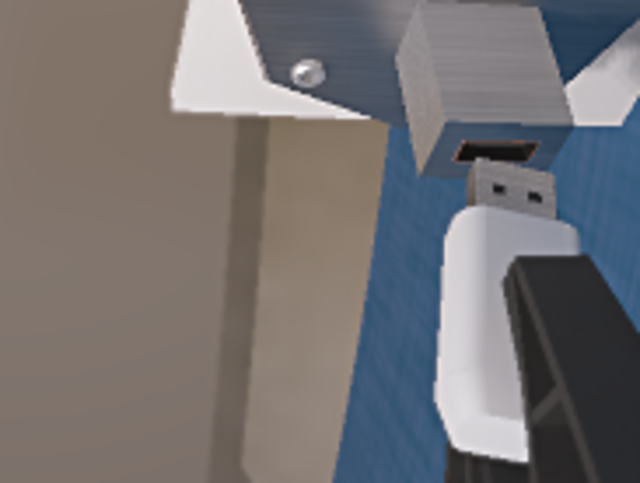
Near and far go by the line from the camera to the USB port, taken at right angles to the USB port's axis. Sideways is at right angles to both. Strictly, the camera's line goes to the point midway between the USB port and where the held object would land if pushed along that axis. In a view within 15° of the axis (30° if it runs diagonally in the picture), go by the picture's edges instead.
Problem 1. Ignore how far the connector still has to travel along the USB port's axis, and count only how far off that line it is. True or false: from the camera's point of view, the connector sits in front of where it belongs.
True
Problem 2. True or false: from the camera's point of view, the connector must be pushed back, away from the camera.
True
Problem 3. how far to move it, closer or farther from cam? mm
farther, 9.3 mm
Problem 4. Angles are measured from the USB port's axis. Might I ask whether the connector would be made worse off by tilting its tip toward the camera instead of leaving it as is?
No
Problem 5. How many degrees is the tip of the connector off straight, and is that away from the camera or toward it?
14°, away from the camera
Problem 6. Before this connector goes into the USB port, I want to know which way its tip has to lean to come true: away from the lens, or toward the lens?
Toward the lens
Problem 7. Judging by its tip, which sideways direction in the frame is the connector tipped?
Right
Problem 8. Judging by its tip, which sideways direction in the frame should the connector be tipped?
Left
